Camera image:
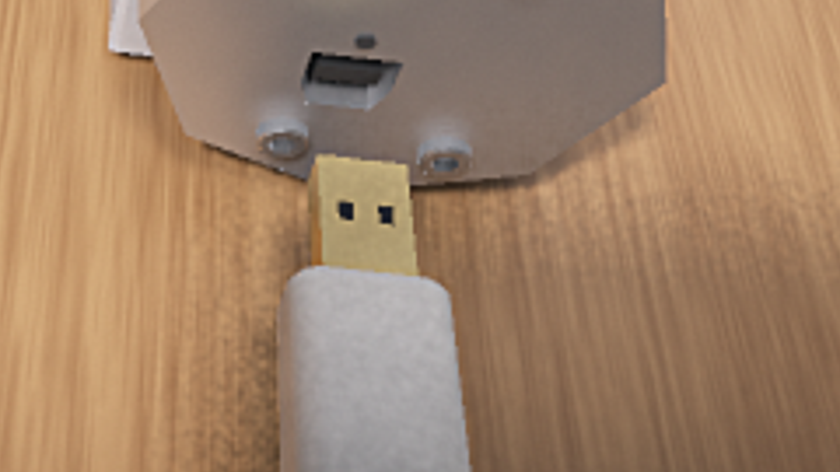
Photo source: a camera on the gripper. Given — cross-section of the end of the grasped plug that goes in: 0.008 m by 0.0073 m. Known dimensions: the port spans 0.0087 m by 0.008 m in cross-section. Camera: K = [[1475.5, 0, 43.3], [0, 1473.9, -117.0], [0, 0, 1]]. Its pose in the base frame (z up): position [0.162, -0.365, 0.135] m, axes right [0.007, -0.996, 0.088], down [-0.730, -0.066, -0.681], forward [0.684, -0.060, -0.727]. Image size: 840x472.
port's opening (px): (347, 82)
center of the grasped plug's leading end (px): (352, 180)
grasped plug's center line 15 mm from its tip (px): (363, 332)
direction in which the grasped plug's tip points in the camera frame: [0.09, -0.70, 0.70]
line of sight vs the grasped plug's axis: 56°
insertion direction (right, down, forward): [0.08, -0.72, 0.69]
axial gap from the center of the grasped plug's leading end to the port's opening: 10.4 mm
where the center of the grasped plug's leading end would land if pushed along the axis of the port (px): (345, 87)

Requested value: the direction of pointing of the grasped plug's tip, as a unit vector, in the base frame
[1.00, -0.08, -0.03]

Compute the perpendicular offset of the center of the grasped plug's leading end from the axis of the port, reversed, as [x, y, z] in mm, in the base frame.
[0.0, 0.0, 0.8]

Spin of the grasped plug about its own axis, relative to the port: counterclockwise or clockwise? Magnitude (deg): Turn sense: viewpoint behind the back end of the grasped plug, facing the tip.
1° counterclockwise

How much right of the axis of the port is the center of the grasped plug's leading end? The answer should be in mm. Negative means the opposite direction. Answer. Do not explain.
-0.2
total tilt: 2°
